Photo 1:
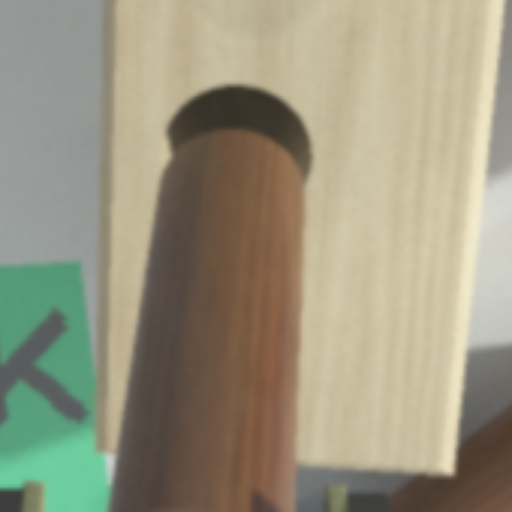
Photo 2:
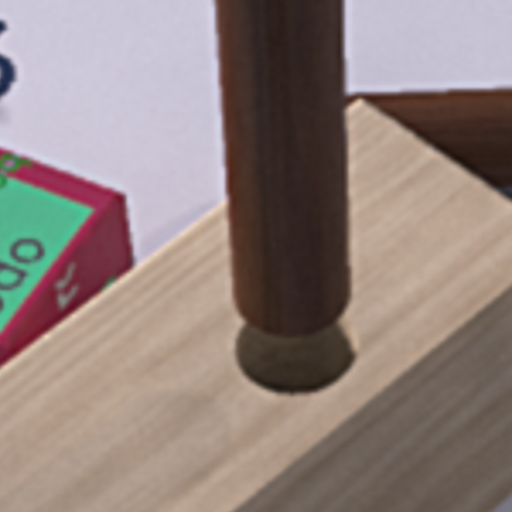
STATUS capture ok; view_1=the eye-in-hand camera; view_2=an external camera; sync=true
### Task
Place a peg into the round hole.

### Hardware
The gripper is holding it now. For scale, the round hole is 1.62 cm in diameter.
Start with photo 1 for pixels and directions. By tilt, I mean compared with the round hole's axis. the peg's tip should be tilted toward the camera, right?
no
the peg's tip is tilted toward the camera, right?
yes
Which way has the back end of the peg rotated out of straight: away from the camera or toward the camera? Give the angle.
Away from the camera, 2°
